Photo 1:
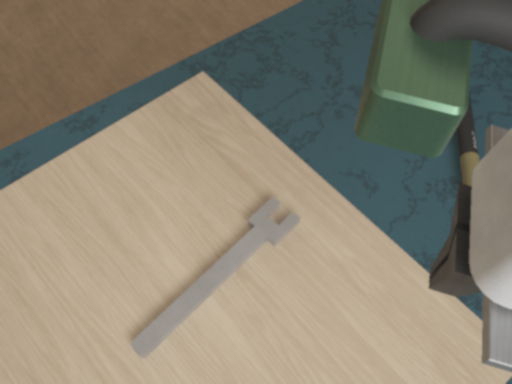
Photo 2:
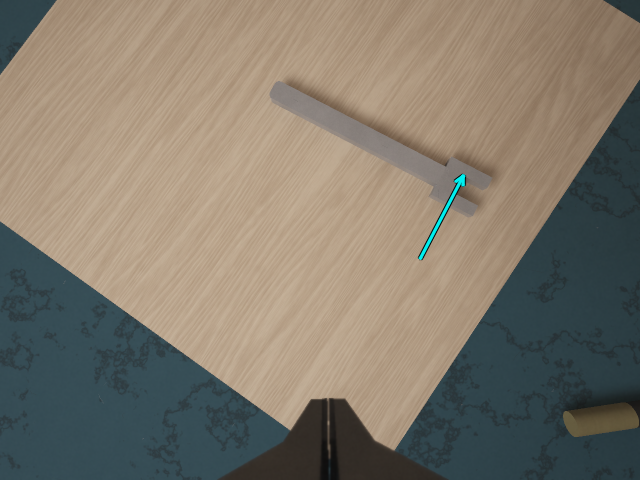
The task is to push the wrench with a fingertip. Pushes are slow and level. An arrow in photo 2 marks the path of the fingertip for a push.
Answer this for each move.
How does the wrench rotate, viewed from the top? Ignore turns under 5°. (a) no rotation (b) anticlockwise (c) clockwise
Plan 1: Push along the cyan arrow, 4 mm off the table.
b
